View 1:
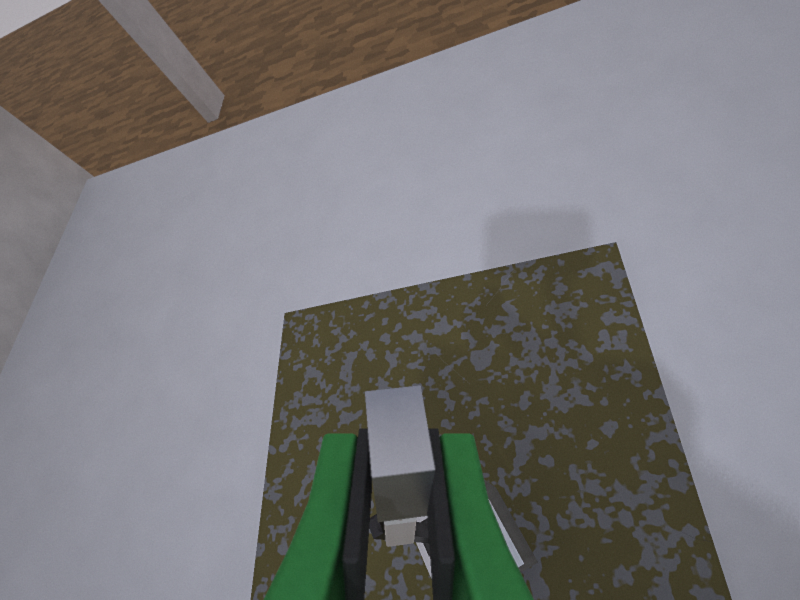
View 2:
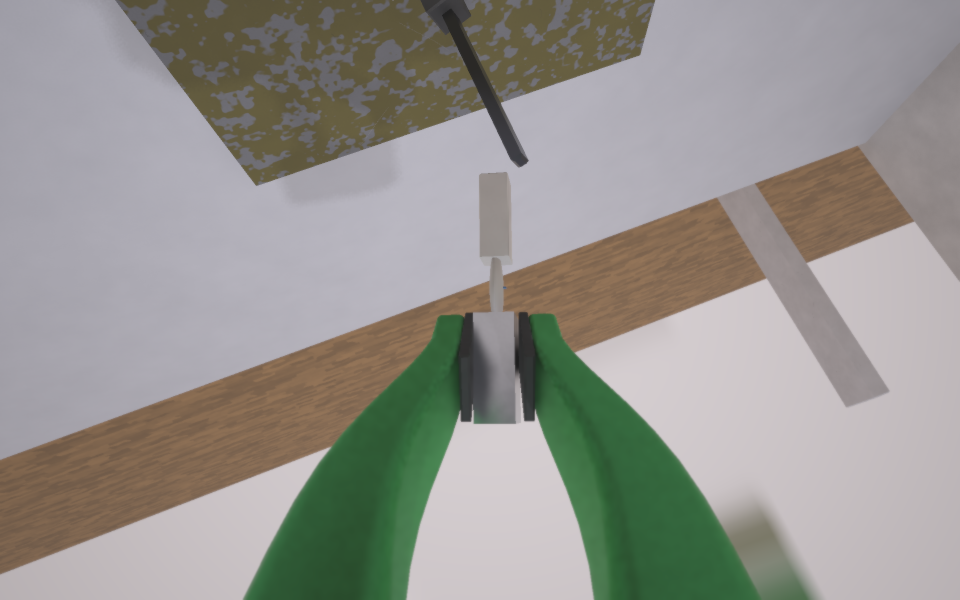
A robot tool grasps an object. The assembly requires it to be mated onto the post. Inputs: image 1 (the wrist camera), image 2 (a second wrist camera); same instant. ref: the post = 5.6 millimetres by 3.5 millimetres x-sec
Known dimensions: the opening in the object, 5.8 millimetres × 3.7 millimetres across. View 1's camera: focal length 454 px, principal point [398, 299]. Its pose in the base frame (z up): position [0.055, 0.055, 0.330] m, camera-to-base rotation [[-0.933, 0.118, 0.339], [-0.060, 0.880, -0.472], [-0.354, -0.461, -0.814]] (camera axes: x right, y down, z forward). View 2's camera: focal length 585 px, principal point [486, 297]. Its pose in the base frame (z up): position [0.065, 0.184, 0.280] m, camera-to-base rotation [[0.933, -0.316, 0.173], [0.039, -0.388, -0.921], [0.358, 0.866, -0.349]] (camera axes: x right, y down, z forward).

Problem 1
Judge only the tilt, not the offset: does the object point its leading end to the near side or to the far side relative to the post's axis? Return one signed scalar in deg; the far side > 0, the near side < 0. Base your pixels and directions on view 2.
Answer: -5
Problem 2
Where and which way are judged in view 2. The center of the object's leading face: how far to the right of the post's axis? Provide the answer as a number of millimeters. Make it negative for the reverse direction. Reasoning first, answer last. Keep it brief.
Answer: Leading end at [495, 179], post at [521, 162]
Gap along the axis ≈ 2.6 mm
Pushed straight on, it lands at [491, 172]
Its miss has a component of 30.4 px left
Scale that way ≈ 3.69 px/mm
Offset = 30.4 / 3.69 = 8.2 mm
Final answer: -8.2
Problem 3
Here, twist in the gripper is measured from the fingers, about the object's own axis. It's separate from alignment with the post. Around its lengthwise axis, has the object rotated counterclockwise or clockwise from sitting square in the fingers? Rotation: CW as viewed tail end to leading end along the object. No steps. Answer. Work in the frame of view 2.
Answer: counterclockwise
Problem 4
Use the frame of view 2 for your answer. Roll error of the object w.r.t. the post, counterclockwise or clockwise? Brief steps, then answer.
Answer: Across its leading end, its midline runs from [481, 180] to [509, 178]
Matched to the post, that would run from [482, 182] to [508, 177]
So it's rolled about 17° clockwise
Final answer: clockwise
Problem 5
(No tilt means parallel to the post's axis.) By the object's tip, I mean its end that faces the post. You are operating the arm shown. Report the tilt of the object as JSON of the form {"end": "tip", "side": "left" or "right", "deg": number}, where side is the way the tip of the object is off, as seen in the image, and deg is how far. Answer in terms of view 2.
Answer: {"end": "tip", "side": "right", "deg": 22}
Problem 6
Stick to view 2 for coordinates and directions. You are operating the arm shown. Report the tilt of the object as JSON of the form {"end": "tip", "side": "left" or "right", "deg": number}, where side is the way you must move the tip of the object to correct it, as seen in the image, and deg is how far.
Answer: {"end": "tip", "side": "left", "deg": 22}
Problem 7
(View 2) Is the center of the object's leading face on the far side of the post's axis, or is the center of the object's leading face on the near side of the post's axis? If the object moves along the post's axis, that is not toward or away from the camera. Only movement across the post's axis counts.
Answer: near side
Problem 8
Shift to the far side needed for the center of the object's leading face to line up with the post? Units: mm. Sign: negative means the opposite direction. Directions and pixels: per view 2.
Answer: 2.4
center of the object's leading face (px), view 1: [398, 526]
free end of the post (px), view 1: [373, 526]
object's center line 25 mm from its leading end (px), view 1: [398, 498]
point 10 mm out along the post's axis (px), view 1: [359, 524]
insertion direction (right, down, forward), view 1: [0.35, 0.46, 0.81]
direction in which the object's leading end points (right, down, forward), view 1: [0.00, 0.64, 0.77]
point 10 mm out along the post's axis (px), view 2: [535, 192]
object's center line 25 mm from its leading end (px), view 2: [496, 269]
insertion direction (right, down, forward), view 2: [-0.36, -0.87, 0.35]
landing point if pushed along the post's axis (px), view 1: [401, 526]
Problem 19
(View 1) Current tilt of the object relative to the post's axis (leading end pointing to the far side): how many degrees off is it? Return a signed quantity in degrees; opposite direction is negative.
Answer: 19
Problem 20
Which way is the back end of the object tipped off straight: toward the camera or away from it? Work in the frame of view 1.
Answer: The back end is tipped toward the camera.
